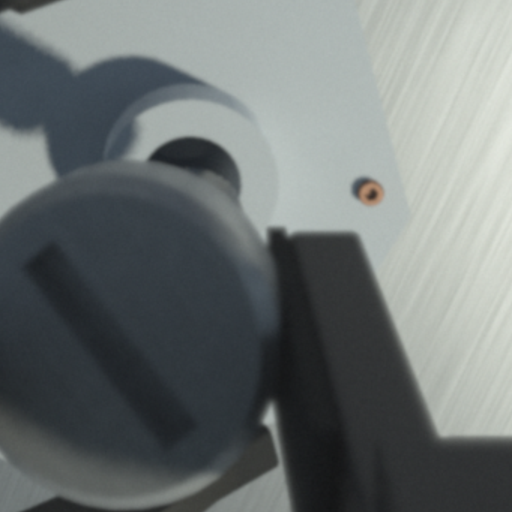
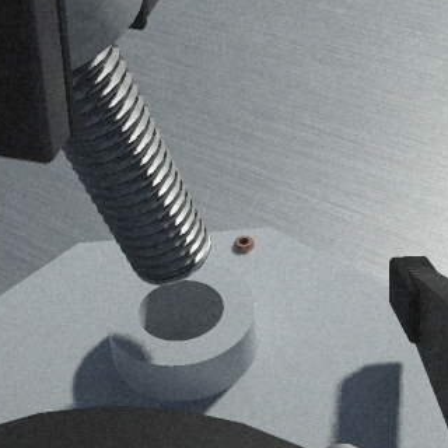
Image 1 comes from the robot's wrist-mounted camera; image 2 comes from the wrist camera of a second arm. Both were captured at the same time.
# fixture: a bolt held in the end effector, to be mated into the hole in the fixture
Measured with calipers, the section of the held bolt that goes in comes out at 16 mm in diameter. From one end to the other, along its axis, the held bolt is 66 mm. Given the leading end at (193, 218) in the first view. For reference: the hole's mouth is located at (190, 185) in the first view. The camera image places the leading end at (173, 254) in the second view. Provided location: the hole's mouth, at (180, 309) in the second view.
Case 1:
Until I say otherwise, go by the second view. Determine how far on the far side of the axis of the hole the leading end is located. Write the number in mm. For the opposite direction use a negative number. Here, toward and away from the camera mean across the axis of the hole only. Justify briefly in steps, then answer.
The second view: leading end at (173, 254), hole at (180, 309)
The first view: leading end at (193, 218), hole at (190, 185)
Let g be the gap along the axis, d the offset away from the second view's camera, and s the offset to the right in the second view
s ≈ 0.0 mm
In the second view it looks 10.3 mm out along the axis: 0.72 g + 0.69 d = 10.3
In the first view it looks 0.0 mm across the axis (right is positive): 0.96 d + 0.26 s = 0.0
Solving: g = 14.3 mm, d = 0.0 mm
Answer: 0.0

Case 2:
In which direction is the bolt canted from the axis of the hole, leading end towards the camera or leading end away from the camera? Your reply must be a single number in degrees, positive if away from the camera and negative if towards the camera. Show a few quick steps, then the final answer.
If it were straight, the bolt would be seen about 50° from end-on
It's seen about 47° from end-on
Its back end leans 50 - 47 = 3° towards the camera, so its leading end points away from the camera
Answer: 3

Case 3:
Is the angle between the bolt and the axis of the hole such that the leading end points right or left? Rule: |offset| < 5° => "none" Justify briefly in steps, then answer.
Leading end at (173, 254)
30 mm back along its center line: (110, 138)
If it were straight, that would be at (154, 119)
The difference has a component of 46.3 px left
At about 6.0 px/mm, that's 46.3 / 6.0 = 7.7 mm
Its back end leans asin(7.7 / 30) = 15° that way, so its leading end points right
Answer: right
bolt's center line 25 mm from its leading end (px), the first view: (170, 252)
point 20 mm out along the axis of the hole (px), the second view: (169, 230)
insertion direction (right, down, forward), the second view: [0.06, 0.81, 0.58]
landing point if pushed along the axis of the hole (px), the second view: (180, 309)
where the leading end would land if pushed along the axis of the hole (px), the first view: (189, 185)

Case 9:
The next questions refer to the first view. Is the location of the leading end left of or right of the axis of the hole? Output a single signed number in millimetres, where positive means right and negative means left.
0.0

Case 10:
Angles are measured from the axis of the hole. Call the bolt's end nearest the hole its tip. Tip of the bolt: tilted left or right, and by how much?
Right by 8°

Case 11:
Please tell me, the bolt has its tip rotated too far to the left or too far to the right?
Too far to the right.
